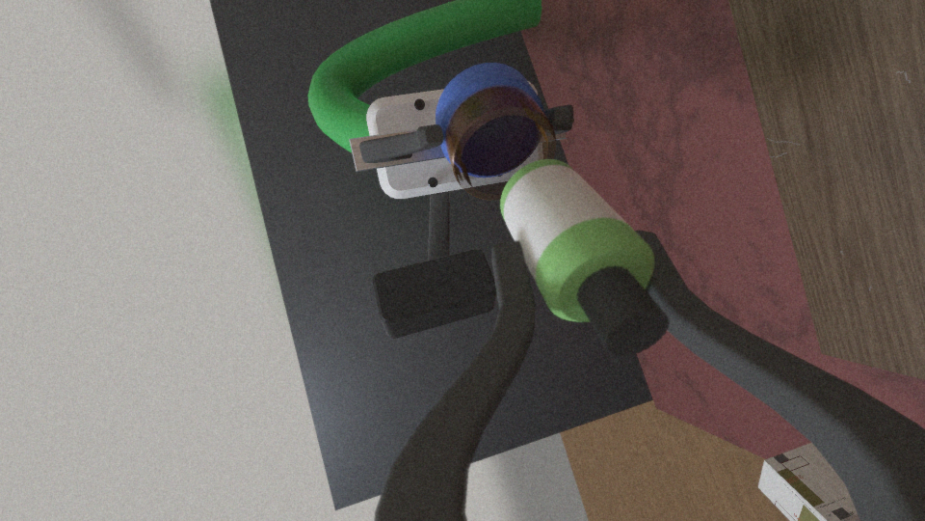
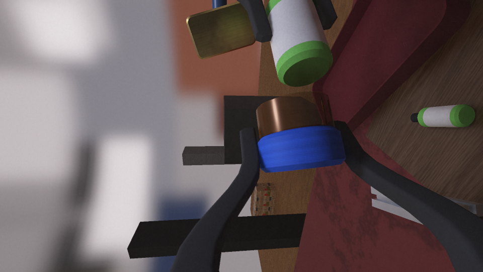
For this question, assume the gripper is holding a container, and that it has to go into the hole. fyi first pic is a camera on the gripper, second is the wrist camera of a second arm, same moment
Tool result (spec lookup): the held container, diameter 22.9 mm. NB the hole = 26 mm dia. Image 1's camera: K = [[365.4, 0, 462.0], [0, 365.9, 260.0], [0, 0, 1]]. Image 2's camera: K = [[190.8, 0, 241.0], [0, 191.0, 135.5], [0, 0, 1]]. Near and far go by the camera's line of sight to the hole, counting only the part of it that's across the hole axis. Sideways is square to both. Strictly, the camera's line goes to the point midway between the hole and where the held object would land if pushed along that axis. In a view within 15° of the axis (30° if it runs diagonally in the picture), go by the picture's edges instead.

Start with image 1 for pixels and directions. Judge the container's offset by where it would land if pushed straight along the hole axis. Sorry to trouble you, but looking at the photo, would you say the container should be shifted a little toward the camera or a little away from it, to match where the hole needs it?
toward
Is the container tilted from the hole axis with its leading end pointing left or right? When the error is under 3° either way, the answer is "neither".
left
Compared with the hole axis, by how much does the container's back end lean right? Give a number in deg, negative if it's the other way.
4
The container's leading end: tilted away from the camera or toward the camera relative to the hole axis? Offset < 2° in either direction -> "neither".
away
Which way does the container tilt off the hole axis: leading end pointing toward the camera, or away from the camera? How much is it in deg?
9° away
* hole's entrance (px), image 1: (504, 158)
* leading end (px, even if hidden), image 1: (537, 195)
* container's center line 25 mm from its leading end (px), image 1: (574, 245)
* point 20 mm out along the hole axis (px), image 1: (525, 201)
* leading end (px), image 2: (305, 73)
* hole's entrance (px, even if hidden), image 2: (290, 105)
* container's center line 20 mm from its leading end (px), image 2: (295, 37)
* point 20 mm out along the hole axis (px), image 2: (283, 64)
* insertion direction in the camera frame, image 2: [0.12, 0.98, -0.18]
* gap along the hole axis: 11.5 mm
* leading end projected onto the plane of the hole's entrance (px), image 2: (310, 99)
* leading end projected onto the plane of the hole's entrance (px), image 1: (525, 172)
